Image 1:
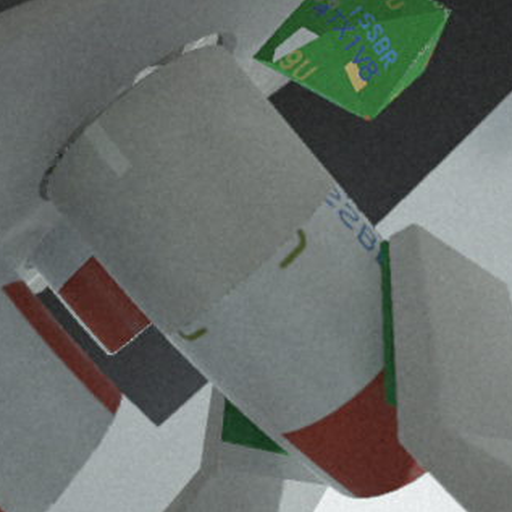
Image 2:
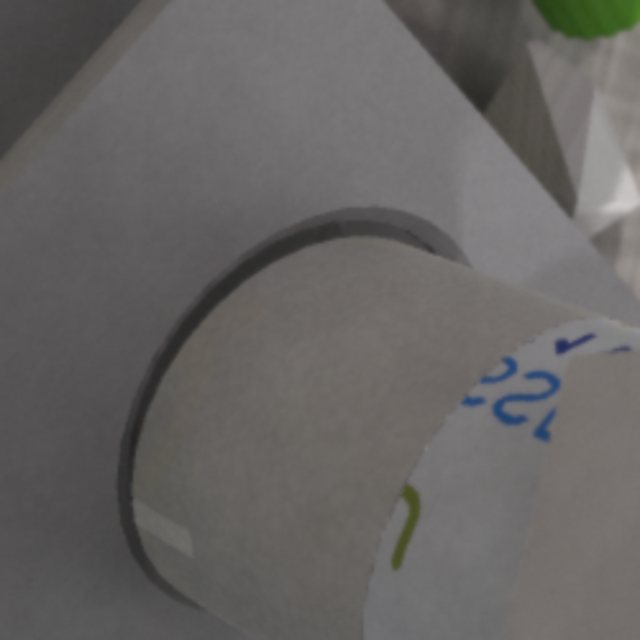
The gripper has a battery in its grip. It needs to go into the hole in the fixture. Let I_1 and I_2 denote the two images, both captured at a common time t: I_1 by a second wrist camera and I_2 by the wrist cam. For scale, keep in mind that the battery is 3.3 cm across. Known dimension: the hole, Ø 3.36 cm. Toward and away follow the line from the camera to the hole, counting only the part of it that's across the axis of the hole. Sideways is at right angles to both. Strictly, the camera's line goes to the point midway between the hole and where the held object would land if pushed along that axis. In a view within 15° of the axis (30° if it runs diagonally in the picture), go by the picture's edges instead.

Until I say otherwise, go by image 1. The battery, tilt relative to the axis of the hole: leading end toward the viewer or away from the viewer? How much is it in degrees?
0°

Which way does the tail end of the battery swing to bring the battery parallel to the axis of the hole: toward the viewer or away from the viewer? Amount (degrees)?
0°
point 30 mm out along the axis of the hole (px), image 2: (605,539)
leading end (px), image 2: (325,419)
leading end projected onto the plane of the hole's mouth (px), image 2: (322,418)
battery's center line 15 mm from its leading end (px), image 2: (451,480)
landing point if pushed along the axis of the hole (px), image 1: (135,120)
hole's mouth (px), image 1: (139,119)
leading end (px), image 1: (136,122)

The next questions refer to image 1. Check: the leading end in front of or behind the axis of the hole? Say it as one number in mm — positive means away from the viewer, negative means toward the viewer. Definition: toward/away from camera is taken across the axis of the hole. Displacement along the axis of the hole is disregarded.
-1.0

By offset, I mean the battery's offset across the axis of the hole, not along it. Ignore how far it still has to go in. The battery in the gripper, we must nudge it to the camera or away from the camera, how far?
Away from the camera, 1.0 mm.
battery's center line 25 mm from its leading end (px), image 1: (248,256)

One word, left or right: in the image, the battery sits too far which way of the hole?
left

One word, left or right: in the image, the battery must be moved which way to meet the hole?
right
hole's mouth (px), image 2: (333,409)
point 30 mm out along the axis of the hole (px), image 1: (271,277)

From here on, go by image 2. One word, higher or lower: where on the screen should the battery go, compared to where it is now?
higher

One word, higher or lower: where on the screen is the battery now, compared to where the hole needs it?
lower
